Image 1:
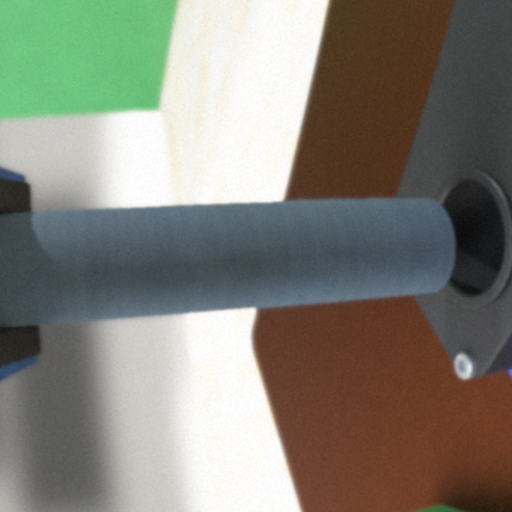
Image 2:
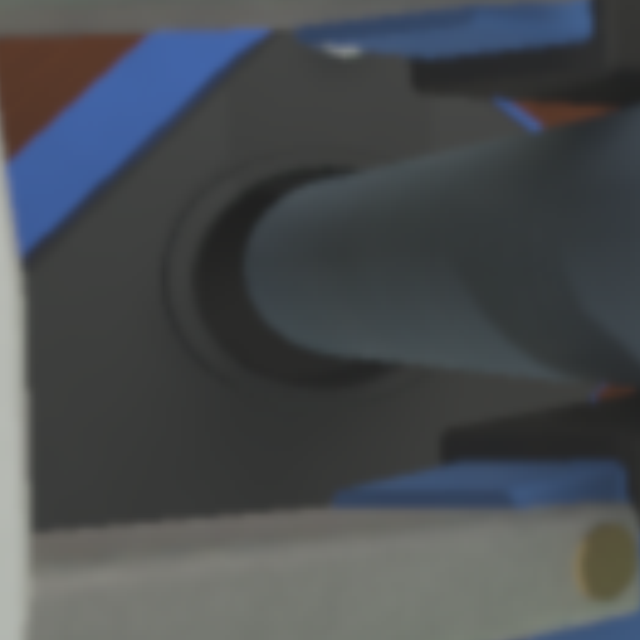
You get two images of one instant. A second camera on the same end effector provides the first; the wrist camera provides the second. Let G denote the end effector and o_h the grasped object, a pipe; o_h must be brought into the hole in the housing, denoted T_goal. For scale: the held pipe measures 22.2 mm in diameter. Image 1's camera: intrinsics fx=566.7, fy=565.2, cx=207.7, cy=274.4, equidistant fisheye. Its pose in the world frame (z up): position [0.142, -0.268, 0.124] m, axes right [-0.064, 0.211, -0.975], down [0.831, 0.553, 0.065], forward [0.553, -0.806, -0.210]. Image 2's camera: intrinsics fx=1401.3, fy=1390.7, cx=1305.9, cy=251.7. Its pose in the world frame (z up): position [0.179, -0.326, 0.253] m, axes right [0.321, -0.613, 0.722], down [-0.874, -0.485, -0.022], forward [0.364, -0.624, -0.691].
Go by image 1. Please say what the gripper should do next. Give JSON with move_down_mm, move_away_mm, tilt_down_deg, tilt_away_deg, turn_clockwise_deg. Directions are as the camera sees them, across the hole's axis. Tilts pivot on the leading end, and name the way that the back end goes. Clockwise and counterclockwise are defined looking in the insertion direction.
{"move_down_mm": -1.3, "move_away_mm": 0.1, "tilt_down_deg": 0, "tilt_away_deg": 0, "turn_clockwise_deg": 0}
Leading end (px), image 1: [427, 245]
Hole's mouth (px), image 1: [466, 238]
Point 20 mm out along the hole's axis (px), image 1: [399, 241]
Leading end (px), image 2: [355, 266]
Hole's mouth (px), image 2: [333, 277]
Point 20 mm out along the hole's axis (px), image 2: [373, 275]
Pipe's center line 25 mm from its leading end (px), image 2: [411, 263]
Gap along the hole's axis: 12.2 mm
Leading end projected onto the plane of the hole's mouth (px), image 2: [331, 268]
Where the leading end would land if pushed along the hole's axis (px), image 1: [467, 243]
